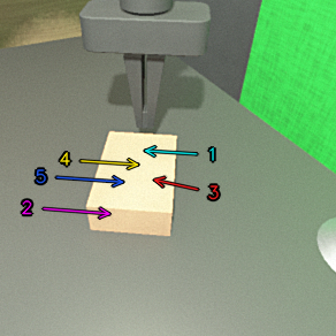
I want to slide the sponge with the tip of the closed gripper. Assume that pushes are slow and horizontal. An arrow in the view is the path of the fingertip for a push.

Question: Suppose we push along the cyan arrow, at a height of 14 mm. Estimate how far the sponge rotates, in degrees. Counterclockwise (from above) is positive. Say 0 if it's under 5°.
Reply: 28
